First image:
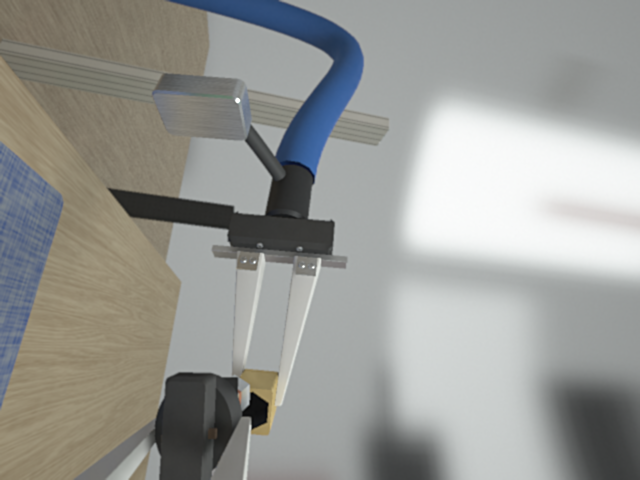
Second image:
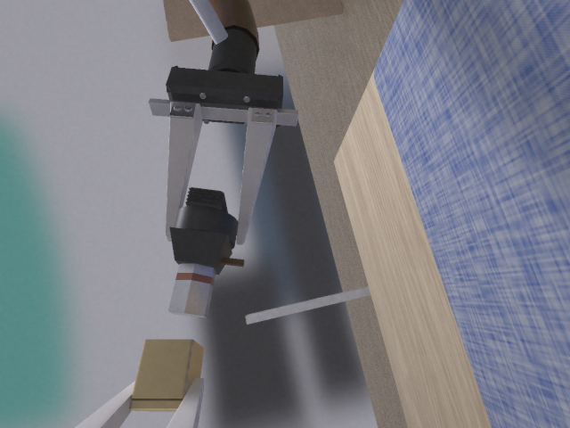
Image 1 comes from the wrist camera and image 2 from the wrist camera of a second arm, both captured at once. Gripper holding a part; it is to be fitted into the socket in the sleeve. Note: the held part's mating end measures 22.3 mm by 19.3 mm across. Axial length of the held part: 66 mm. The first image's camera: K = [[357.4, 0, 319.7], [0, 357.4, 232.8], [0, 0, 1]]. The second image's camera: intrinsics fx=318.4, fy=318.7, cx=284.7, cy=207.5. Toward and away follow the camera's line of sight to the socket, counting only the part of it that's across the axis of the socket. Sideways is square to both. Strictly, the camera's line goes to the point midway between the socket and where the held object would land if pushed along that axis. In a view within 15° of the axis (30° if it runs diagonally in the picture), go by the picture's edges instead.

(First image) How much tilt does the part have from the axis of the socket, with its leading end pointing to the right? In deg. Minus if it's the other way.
+8

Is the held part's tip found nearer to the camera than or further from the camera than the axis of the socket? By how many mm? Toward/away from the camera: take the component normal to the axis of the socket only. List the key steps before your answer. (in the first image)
The first image: leading end at [234, 393], socket at [250, 411]
The second image: leading end at [188, 315], socket at [176, 344]
Let g be the gap along the axis, d the offset away from the first image's camera, and s the offset to the right in the first image
s ≈ -14.3 mm
In the first image it looks -5.4 mm out along the axis: 0.48 g + 0.88 d + 0.05 s = -5.4
In the second image it looks 14.9 mm out along the axis: 0.99 g - 0.13 d - 0.1 s = 14.9
Solving: g = 12.0 mm, d = -11.9 mm
So: 11.9 mm nearer

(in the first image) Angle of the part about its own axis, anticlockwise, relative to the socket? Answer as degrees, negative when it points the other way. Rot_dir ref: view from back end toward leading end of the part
+6

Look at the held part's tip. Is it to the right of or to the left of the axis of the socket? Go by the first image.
left

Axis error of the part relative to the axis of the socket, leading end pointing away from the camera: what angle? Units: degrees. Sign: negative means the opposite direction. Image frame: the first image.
+6

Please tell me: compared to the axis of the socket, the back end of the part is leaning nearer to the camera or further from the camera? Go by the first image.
nearer
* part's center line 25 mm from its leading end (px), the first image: [219, 406]
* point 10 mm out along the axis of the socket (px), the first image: [247, 419]
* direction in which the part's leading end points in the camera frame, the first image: [0.10, 0.16, 0.98]
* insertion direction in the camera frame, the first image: [0.02, 0.00, 1.00]
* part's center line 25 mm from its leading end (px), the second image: [197, 269]
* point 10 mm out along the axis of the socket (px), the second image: [179, 326]
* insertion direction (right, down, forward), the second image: [0.00, 0.84, -0.55]
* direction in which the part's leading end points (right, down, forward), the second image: [-0.10, 0.91, -0.41]
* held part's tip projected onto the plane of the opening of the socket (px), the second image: [184, 338]
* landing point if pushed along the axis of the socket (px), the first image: [239, 384]

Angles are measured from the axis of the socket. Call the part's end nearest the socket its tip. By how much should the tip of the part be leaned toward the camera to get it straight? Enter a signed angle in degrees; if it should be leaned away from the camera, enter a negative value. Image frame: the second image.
10°
